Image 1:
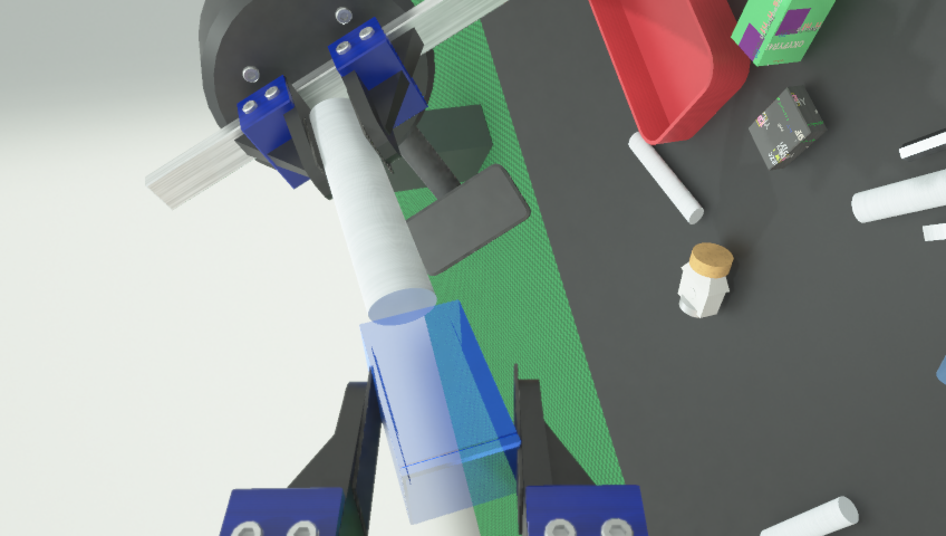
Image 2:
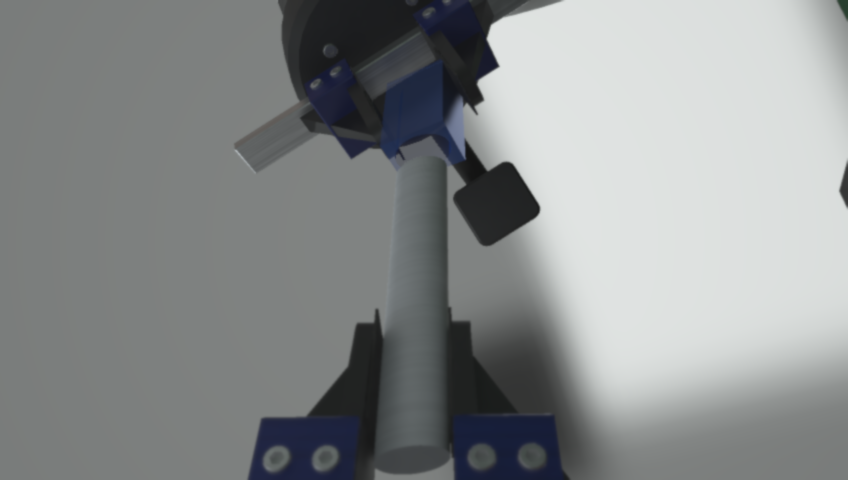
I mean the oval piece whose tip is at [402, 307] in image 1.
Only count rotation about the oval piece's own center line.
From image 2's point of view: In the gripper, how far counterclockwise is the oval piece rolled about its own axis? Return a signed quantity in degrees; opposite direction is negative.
24
